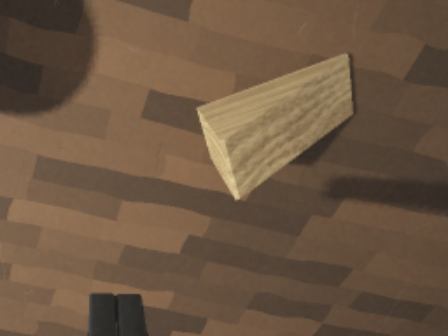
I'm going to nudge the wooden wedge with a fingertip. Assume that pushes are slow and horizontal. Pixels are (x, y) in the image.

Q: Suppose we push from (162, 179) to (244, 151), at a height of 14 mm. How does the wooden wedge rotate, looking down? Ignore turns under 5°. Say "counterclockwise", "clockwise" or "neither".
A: counterclockwise
